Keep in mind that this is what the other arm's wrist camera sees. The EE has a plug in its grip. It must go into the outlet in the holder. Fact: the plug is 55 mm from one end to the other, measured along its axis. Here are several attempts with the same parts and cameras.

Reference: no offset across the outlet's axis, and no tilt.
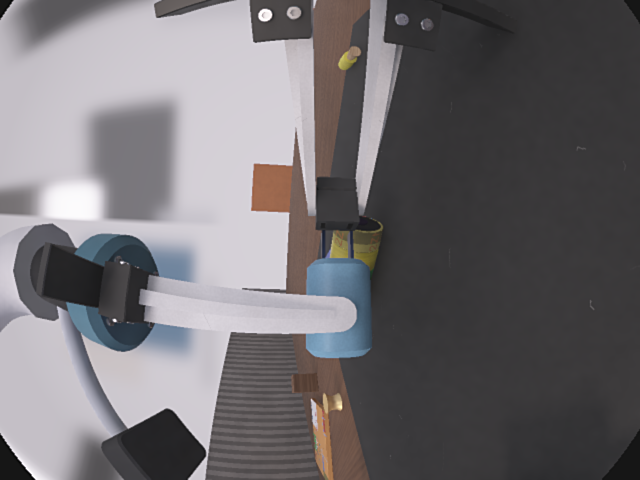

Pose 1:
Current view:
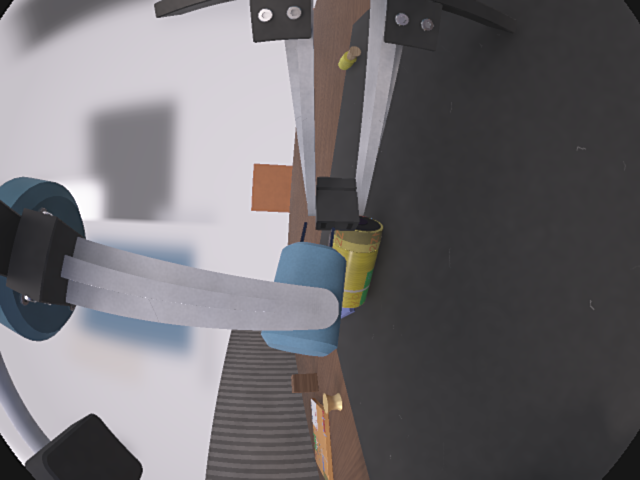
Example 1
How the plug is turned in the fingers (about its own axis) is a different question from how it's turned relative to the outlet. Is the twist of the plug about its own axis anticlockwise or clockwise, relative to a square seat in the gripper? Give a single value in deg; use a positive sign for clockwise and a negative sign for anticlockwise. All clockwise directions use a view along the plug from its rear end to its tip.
-18

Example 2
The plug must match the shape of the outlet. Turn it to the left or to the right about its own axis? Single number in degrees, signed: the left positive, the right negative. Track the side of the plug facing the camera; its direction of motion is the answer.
4

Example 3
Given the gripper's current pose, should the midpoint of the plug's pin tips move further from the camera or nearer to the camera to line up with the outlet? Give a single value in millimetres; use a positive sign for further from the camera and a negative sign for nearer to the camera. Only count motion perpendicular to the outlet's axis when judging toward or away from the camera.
3

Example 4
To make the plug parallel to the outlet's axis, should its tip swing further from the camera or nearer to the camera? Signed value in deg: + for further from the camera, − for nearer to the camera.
-15
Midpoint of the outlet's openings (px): (336, 226)
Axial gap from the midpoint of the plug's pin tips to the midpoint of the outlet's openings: 2 mm

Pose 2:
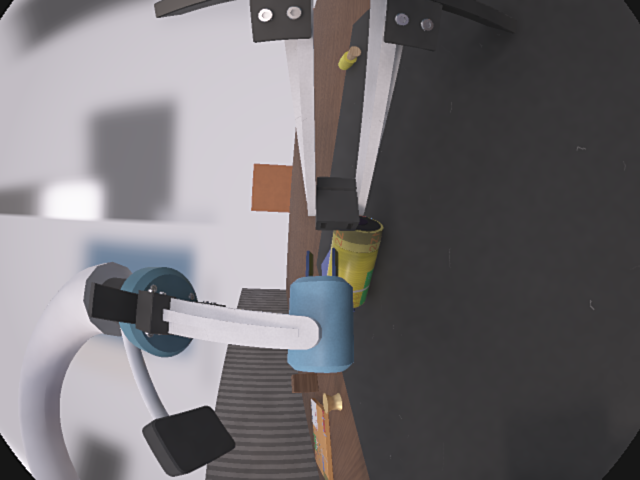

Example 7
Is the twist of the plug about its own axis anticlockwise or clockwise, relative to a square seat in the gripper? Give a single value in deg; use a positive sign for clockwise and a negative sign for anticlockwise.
0

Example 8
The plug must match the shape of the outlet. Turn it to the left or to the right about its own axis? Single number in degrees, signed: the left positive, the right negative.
-21

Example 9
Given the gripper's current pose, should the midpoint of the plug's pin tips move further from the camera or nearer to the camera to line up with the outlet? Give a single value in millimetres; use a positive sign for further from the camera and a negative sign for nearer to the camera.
-6

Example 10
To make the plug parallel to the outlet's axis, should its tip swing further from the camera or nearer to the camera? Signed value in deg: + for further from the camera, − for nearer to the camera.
-4
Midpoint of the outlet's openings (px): (336, 226)
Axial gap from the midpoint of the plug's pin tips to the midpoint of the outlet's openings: 11 mm

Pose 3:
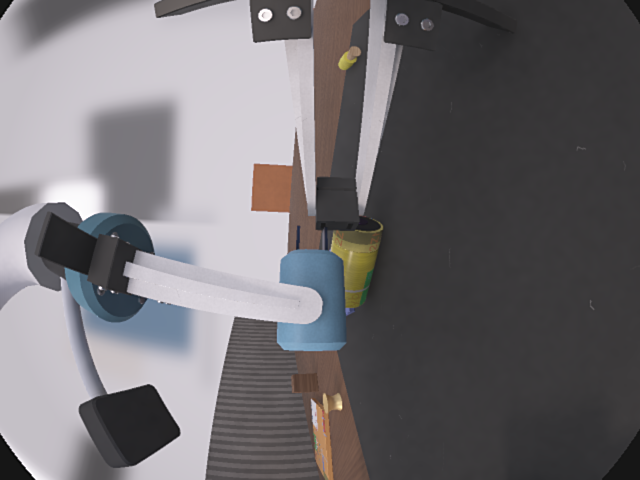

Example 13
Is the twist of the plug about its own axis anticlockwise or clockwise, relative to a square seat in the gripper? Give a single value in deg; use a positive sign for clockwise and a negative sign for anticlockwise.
8

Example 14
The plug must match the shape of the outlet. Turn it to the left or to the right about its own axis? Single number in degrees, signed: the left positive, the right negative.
4

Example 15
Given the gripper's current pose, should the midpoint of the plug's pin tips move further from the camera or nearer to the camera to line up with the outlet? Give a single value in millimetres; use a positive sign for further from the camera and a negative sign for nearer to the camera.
-1

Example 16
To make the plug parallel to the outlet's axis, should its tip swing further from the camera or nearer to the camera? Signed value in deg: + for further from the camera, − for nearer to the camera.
-7
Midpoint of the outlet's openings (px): (336, 226)
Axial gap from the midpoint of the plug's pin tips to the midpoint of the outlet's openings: 1 mm

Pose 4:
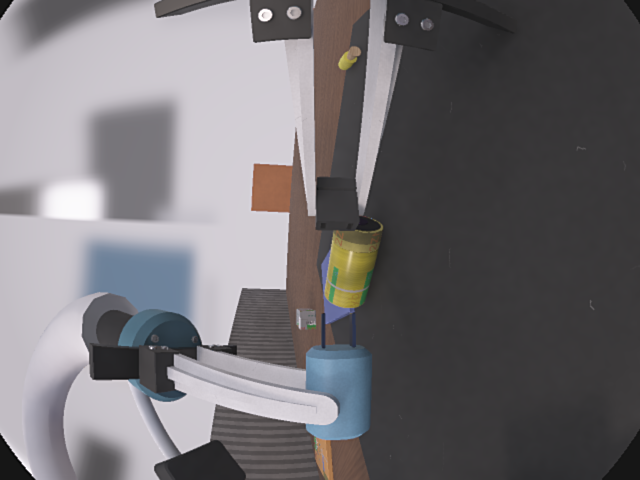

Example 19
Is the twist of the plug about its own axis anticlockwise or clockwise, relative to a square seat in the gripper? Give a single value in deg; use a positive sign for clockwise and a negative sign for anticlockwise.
21

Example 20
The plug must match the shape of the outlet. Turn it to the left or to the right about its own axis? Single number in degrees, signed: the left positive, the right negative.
0

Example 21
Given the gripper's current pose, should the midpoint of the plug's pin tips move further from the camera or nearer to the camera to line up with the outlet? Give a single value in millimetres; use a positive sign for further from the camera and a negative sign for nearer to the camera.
0

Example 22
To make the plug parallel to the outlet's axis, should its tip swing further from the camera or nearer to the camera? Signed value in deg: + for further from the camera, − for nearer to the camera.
0
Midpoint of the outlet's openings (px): (336, 226)
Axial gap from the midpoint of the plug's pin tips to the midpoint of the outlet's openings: 40 mm

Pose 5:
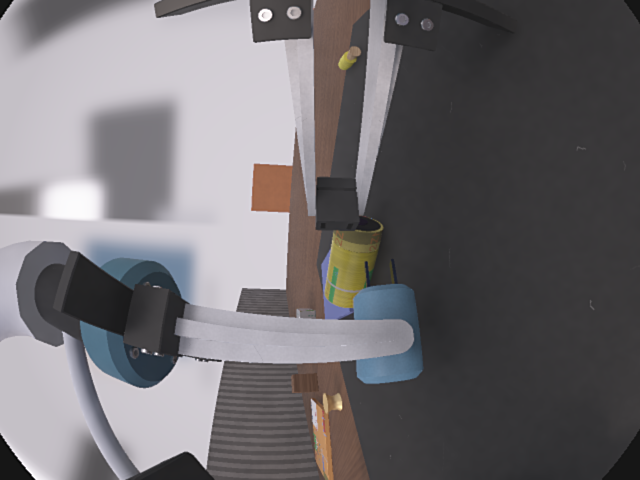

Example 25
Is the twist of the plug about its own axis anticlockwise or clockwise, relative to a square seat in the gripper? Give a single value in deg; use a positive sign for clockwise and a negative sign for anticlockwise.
-11

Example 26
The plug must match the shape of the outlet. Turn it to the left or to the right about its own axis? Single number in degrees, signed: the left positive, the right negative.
-11

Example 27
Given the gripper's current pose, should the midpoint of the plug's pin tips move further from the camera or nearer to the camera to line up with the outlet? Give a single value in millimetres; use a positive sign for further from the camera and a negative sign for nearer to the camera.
-9

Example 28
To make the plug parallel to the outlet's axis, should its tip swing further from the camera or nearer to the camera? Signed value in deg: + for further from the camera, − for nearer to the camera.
-11
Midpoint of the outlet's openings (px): (336, 226)
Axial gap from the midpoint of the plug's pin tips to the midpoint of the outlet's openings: 17 mm

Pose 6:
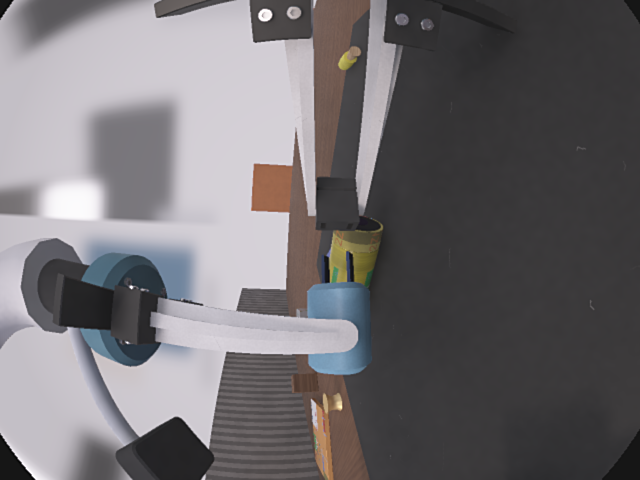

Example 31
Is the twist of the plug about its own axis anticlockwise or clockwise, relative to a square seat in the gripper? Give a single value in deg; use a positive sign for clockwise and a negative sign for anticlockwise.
-30

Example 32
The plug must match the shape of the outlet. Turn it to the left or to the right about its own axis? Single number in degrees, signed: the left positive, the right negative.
-29

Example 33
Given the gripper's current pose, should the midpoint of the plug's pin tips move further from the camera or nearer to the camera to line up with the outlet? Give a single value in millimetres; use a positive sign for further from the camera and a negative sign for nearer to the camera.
-7

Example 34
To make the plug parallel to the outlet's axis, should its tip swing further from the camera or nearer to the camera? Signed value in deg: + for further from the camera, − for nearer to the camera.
2
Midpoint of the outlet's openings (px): (336, 226)
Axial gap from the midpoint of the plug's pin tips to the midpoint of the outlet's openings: 12 mm

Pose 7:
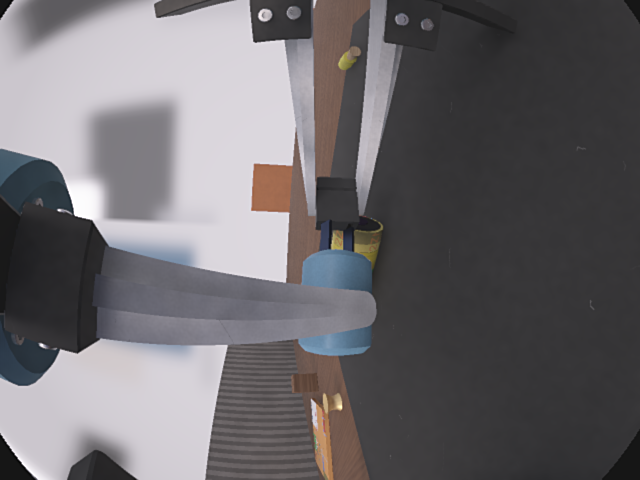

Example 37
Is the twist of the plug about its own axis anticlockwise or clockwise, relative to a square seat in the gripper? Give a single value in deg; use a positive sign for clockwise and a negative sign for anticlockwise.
-5

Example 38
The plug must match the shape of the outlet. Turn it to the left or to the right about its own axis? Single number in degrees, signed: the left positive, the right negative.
30

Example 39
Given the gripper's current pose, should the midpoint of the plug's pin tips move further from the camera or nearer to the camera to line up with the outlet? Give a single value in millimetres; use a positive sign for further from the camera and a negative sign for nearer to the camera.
5

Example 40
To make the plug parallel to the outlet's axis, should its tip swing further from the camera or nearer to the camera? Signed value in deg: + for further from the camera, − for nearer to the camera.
-1
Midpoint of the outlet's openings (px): (336, 226)
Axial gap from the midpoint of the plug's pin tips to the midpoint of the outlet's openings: 1 mm
